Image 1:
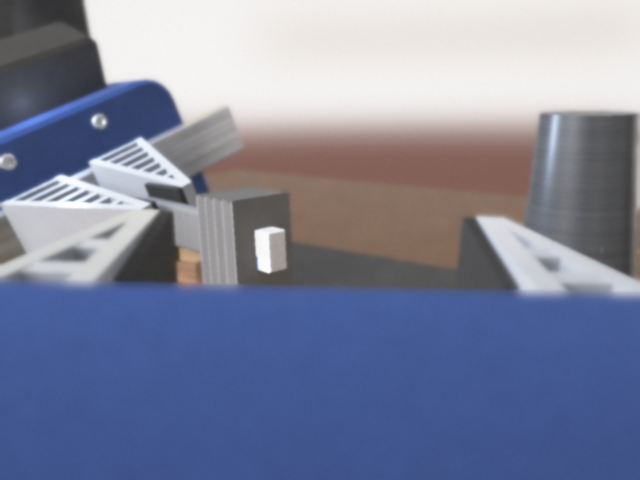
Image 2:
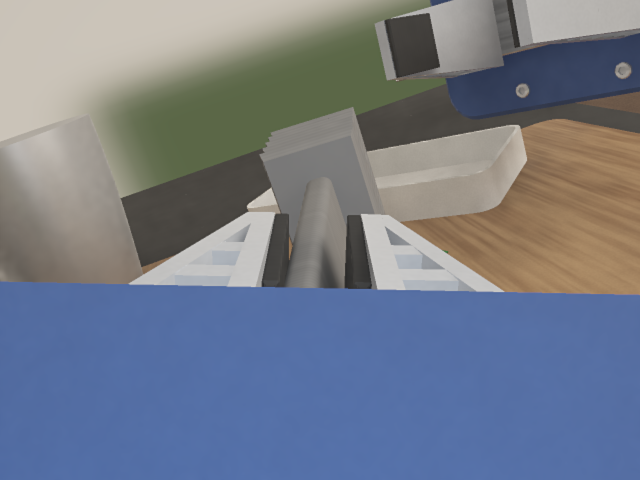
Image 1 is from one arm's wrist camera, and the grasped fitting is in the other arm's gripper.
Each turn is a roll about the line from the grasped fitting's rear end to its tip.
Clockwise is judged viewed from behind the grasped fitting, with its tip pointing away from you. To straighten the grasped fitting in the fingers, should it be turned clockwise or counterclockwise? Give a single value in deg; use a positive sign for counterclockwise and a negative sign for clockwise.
-19.1
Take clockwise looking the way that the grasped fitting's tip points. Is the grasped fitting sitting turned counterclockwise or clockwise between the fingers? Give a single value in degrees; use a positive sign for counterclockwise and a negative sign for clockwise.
19.1
